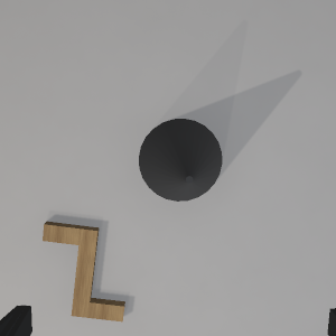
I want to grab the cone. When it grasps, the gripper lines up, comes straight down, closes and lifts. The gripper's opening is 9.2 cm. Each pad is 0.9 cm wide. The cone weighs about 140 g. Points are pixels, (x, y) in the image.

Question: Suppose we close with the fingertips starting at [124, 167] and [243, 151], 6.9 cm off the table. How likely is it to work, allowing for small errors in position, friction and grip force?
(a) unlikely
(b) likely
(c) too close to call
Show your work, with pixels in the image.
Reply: Way in: clear.
The fingers overlap it by 1.2 cm from their tips.
They meet a corner or a slope.
That's too steep for friction to hold.
Answer: a
